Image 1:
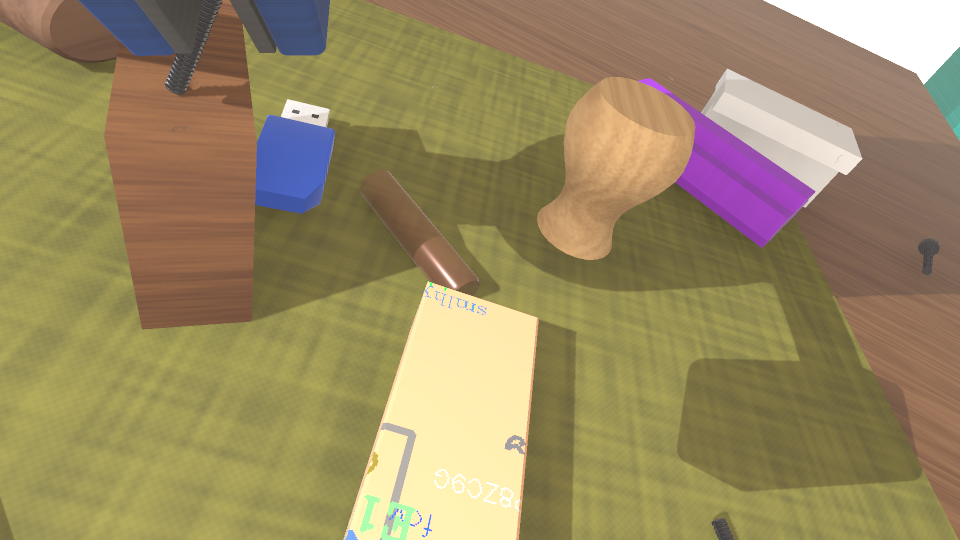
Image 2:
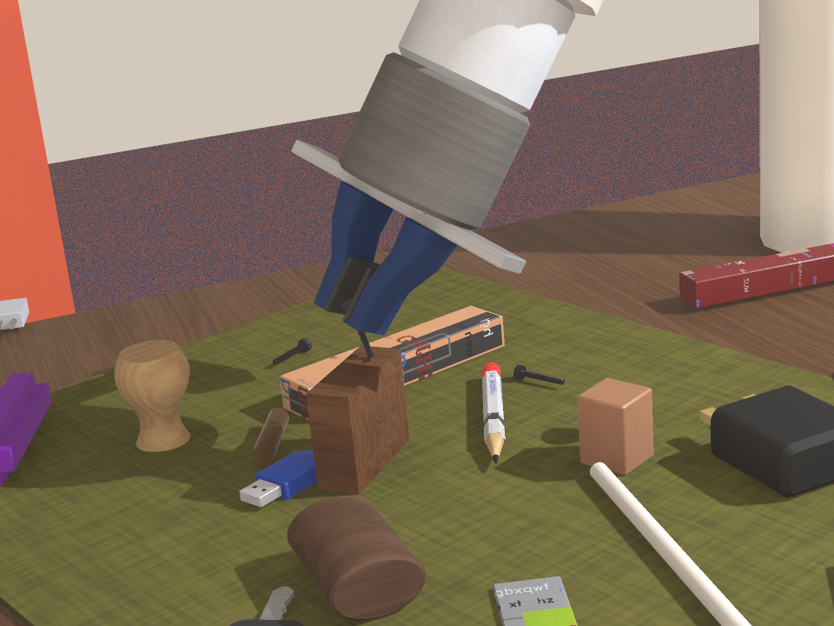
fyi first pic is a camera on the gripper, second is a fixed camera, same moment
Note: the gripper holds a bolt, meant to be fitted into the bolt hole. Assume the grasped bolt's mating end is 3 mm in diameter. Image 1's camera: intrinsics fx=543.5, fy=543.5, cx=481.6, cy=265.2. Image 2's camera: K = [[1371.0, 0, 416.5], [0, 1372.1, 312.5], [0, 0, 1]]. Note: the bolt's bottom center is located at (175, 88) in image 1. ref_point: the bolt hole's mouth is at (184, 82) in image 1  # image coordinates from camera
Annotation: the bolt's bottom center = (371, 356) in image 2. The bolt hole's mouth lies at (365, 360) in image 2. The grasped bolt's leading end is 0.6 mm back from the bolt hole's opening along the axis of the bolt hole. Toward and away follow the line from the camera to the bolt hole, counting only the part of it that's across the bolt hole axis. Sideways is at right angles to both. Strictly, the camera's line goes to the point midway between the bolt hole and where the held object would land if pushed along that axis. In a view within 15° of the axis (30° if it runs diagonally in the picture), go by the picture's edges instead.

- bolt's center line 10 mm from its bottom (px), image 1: (196, 33)
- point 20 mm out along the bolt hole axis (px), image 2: (360, 316)
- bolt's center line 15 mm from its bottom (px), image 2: (357, 324)
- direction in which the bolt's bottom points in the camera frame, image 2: [0.37, 0.92, 0.16]
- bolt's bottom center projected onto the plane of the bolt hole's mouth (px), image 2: (371, 358)
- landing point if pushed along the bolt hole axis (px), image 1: (175, 92)
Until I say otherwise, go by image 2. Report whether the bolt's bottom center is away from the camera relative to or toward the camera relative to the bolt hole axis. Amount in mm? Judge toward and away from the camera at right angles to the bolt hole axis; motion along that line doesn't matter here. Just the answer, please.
2.1 mm away
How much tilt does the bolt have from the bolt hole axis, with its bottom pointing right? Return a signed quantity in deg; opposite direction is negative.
16
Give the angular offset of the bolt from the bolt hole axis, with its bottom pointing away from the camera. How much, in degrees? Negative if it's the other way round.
-12
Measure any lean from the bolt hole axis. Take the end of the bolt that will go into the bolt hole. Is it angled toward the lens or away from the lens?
Toward the lens
